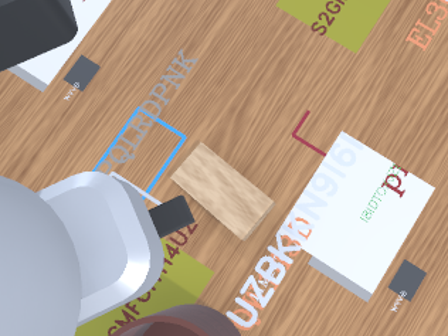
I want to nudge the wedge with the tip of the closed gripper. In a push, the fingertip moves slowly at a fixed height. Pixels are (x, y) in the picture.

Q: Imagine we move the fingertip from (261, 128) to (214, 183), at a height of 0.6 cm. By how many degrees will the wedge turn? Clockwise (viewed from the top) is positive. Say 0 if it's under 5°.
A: -37
